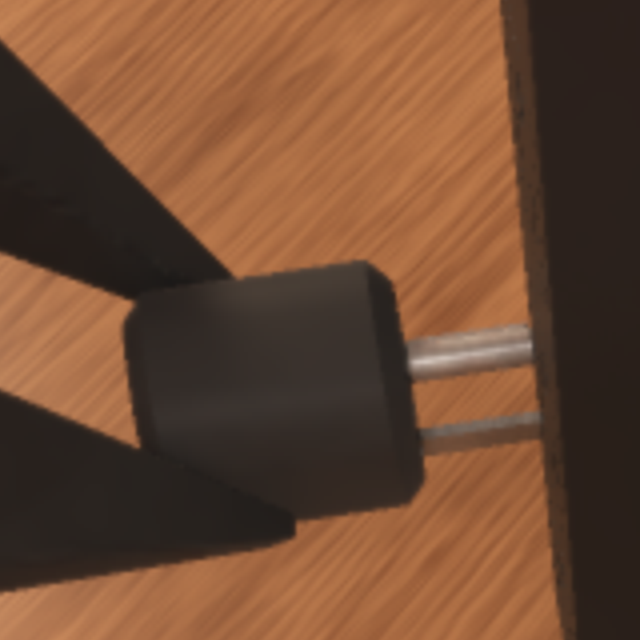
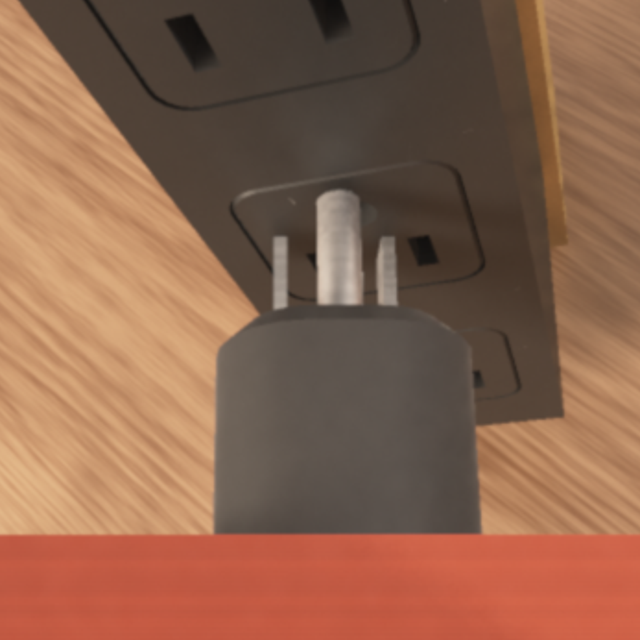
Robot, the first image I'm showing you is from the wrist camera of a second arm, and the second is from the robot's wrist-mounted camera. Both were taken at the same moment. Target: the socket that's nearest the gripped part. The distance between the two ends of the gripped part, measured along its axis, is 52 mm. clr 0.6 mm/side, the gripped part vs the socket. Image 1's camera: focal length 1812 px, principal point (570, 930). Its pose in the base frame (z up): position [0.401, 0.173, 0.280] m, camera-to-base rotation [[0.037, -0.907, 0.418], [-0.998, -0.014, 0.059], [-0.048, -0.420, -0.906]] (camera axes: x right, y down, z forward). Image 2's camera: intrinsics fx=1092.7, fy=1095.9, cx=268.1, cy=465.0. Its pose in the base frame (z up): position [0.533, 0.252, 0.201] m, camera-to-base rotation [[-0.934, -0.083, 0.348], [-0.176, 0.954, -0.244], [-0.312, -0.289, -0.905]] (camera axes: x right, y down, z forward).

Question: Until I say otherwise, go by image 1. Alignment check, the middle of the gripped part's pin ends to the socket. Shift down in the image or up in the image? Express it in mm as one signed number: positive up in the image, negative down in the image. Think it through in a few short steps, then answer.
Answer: Tip at (535, 364), socket at (546, 404)
Gap along the axis ≈ 0.8 mm
Pushed straight in, it lands at (541, 364)
Its miss has a component of 40.5 px up in the image
Scale that way ≈ 7.69 px/mm
Offset = 40.5 / 7.69 = 5.3 mm
Final answer: -5.3
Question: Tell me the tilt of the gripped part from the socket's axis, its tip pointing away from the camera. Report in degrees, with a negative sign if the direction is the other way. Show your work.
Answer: If it were straight, the gripped part would be seen about 87° from end-on
It's seen about 87° from end-on
Its back end leans 87 - 87 = 0°
Final answer: 0
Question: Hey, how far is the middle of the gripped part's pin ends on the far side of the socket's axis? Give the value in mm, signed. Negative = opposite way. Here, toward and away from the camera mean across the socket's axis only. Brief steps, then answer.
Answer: Image 1: tip at (535, 364), socket at (546, 404)
Image 2: tip at (335, 225), socket at (363, 239)
Let g be the gap along the axis, d the offset away from image 1's camera, and s the offset downward in image 1
s ≈ -5.3 mm
In image 1 it looks 0.7 mm out along the axis: 1.0 g + 0.05 d = 0.7
In image 2 it looks -3.2 mm across the axis (right is positive): -0.49 d + 0.87 s = -3.2
Solving: g = 0.8 mm, d = -2.9 mm
Final answer: -2.9
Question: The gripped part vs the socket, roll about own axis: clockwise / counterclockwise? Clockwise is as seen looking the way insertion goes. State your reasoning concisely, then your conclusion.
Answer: Across its tip, its midline runs from (527, 315) to (543, 414)
Matched to the socket, that would run from (528, 325) to (543, 405)
So it's rolled about 18° clockwise
Final answer: clockwise
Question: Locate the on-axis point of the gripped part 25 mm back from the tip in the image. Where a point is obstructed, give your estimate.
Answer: (351, 392)
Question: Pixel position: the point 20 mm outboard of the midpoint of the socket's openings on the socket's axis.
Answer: (402, 426)
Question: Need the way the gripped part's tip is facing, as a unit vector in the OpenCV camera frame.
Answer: [0.99, -0.15, 0.02]
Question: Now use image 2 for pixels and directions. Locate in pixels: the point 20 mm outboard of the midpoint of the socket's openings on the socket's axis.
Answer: (368, 394)
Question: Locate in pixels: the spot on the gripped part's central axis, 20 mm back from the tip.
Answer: (338, 385)
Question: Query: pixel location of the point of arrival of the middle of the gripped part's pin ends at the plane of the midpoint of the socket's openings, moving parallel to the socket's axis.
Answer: (335, 219)
